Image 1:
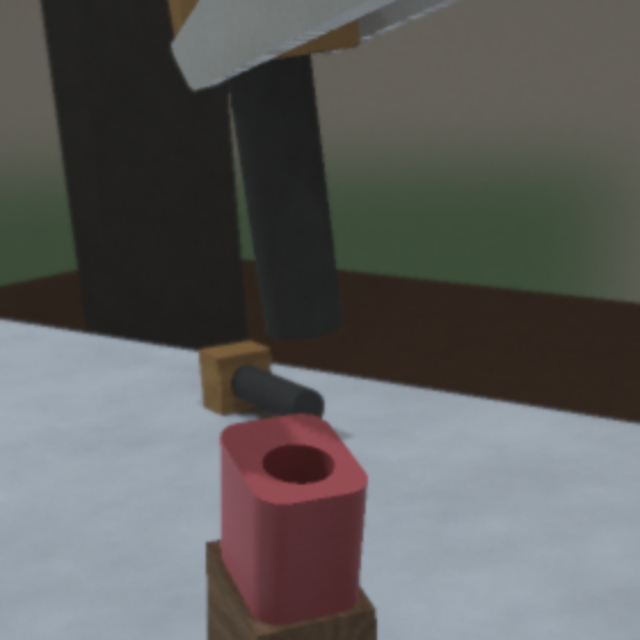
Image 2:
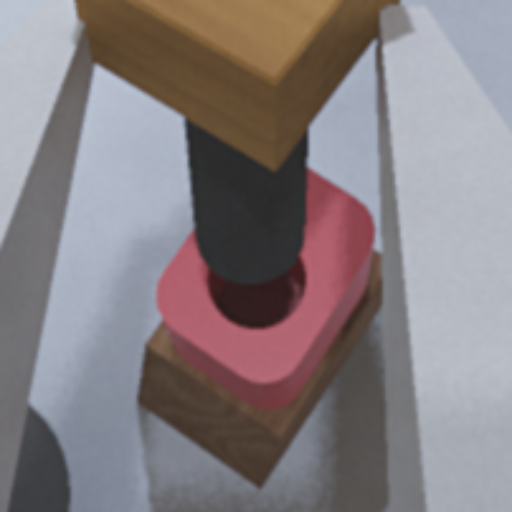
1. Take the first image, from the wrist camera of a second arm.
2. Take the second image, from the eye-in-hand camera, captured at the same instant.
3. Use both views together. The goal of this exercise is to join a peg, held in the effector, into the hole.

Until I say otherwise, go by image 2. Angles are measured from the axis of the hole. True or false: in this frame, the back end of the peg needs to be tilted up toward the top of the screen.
False
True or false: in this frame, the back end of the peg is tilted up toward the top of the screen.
True
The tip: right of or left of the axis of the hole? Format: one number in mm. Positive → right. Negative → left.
0.0
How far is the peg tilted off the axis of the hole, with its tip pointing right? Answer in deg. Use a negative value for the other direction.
-1
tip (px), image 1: (304, 326)
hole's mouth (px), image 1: (298, 463)
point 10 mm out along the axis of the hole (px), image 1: (300, 426)
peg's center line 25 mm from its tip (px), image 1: (288, 207)
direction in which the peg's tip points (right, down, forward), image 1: [0.08, 0.84, 0.54]
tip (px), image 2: (250, 232)
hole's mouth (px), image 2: (256, 279)
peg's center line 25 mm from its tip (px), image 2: (247, 151)
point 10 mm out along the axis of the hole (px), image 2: (255, 266)
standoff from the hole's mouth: 35.0 mm
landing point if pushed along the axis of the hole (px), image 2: (256, 280)
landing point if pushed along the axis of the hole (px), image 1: (299, 464)
